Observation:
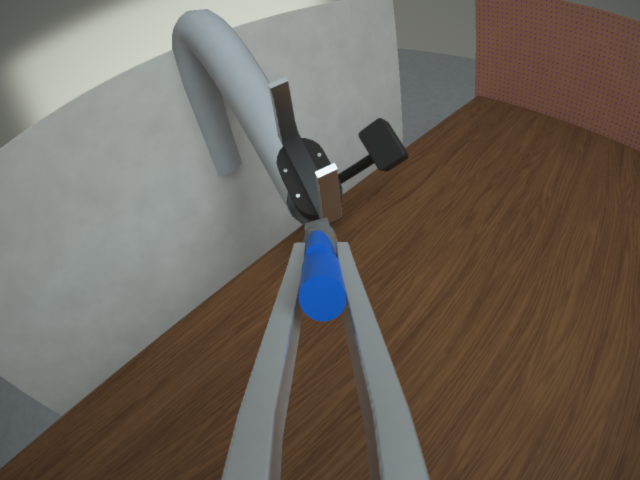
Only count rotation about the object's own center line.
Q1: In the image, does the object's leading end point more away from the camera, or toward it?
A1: Away

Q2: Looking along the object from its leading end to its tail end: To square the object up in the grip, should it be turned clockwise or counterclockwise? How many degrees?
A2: Counterclockwise, 14°
